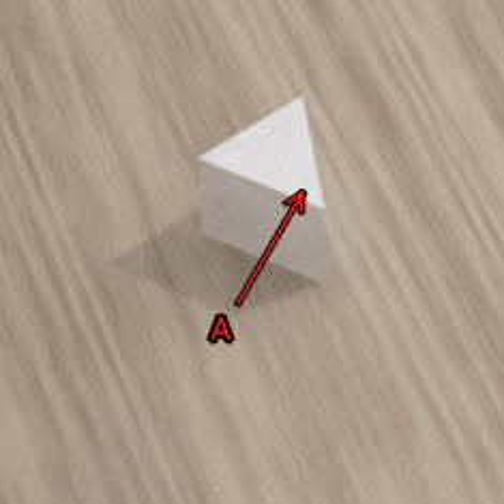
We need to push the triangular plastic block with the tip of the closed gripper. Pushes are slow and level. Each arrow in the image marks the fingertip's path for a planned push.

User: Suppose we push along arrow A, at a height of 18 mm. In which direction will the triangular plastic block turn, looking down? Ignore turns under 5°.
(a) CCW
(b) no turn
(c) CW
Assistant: a
